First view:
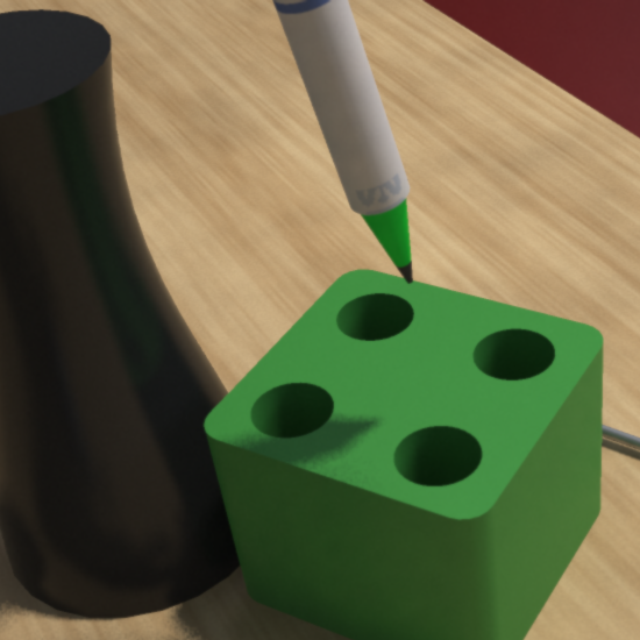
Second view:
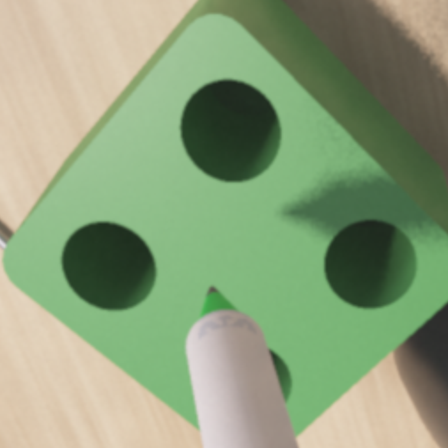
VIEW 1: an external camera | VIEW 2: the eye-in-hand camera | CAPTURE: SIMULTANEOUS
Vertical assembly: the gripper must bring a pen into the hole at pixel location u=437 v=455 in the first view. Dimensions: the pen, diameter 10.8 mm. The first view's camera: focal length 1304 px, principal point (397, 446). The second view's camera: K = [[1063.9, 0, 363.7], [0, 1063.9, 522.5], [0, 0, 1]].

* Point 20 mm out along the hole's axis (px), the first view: (429, 373)
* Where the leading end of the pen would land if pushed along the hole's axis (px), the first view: (423, 404)

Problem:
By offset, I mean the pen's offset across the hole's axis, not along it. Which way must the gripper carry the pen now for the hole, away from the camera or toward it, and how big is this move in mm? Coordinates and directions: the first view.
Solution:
Toward the camera, 15.0 mm.

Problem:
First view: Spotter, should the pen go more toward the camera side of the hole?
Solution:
Yes
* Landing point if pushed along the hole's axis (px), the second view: (228, 221)
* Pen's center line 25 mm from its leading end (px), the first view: (369, 167)
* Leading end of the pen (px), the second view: (212, 289)
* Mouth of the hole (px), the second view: (230, 132)
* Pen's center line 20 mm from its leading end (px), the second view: (226, 349)

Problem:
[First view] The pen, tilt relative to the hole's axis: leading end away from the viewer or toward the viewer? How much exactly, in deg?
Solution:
1 deg away

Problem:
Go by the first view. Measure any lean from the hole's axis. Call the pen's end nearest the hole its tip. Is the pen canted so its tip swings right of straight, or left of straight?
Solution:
Right

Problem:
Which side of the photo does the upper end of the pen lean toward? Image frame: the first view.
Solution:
The left.
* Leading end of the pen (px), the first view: (410, 281)

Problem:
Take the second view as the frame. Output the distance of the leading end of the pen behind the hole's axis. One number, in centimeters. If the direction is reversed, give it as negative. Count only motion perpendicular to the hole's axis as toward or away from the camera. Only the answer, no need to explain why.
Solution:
1.48

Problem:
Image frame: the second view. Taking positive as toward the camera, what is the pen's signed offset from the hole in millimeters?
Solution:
-14.8 mm
